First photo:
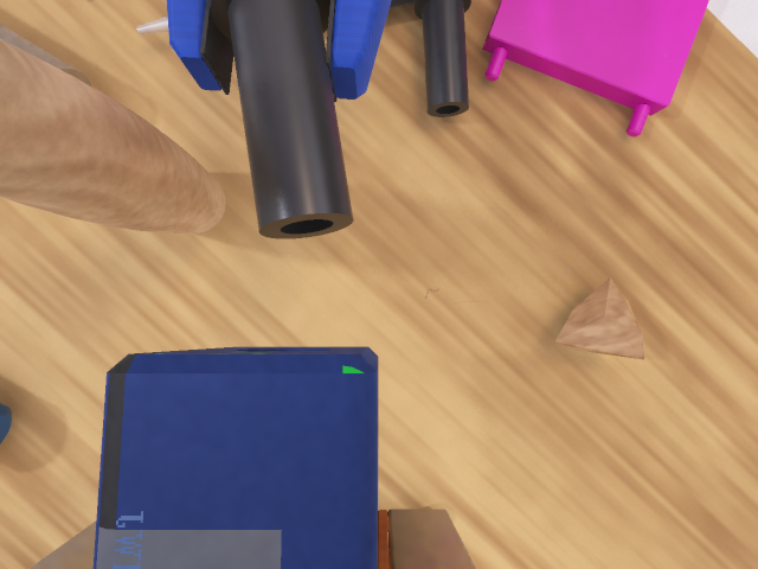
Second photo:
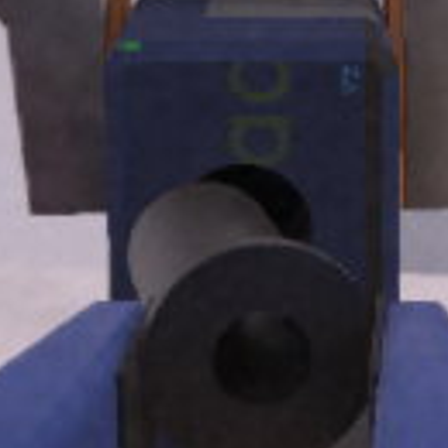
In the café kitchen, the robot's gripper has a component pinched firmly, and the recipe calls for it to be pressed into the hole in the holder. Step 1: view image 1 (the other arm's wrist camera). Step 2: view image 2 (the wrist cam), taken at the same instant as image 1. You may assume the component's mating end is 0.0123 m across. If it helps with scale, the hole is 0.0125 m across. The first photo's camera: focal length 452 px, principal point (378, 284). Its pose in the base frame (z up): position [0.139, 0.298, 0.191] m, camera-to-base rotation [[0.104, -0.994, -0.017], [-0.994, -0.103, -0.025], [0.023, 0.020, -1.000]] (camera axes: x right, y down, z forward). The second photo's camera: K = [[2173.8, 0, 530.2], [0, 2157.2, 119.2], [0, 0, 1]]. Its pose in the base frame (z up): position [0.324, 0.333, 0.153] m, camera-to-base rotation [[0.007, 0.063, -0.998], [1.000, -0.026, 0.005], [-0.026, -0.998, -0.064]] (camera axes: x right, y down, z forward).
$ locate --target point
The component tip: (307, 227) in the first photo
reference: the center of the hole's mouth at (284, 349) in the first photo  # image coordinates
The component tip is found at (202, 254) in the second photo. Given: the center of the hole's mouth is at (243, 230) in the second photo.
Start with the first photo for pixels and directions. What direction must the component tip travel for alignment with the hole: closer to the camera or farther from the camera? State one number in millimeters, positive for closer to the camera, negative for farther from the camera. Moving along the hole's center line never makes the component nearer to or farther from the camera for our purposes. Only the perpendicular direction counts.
-2.6
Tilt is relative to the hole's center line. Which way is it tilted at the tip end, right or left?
right
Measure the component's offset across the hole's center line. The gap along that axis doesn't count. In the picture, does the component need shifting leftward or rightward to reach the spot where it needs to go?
It needs shifting leftward.
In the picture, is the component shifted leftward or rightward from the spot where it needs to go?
It's shifted rightward.
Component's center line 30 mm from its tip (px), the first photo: (274, 13)
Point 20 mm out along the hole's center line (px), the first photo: (288, 201)
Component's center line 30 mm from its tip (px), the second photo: (258, 351)
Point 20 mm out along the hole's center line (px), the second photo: (238, 290)
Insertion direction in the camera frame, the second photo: [-0.11, -0.20, 0.97]
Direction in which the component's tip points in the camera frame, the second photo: [-0.27, -0.17, 0.95]
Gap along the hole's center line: 15.9 mm
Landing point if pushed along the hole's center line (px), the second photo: (209, 209)
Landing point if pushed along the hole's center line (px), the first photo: (304, 350)
